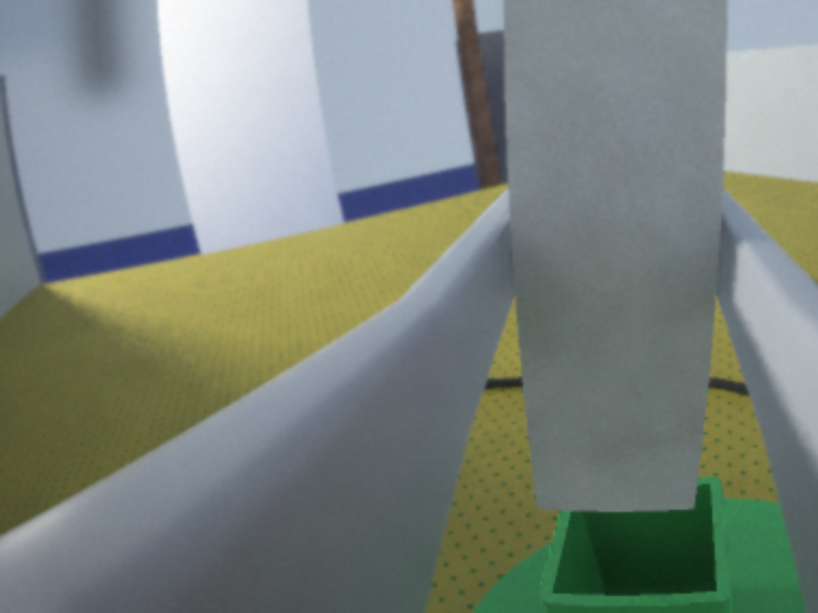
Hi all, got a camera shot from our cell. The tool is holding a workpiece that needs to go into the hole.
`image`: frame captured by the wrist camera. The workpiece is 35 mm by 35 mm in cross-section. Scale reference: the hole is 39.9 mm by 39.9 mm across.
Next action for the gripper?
Tilt the workpiece's top 8 degrees left and 3 degrees to the far side, pivoting on its leading end. Roll it 5 degrees clockwise, as seen from its top. Shift the workpiece 6 mm to the near side. Then guide it straight in.

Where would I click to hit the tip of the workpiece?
[615, 460]

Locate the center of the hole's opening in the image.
[638, 537]

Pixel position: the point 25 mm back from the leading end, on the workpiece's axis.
[615, 386]

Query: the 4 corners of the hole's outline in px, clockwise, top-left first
[575, 489], [710, 483], [716, 591], [551, 593]

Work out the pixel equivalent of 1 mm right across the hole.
3.8

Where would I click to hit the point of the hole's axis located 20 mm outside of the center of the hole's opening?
[628, 492]

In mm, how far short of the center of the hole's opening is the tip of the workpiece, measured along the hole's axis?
27 mm

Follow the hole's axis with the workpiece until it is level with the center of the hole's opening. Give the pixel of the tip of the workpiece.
[629, 523]

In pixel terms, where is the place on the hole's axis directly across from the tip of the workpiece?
[625, 475]

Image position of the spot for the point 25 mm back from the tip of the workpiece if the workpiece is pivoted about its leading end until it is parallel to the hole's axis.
[600, 385]
